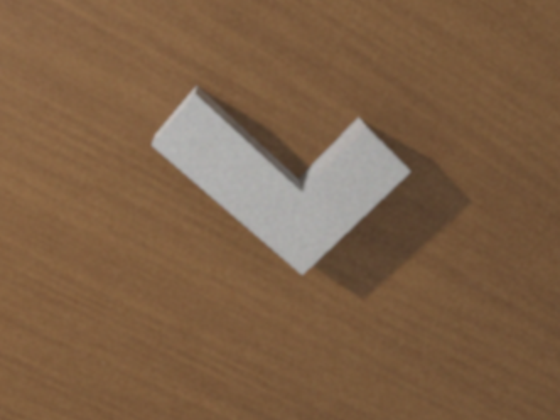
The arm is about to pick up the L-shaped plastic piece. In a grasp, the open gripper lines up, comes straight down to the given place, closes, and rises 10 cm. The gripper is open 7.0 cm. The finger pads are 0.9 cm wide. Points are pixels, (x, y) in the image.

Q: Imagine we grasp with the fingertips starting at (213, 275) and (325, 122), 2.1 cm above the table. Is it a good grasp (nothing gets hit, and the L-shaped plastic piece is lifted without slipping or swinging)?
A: No.
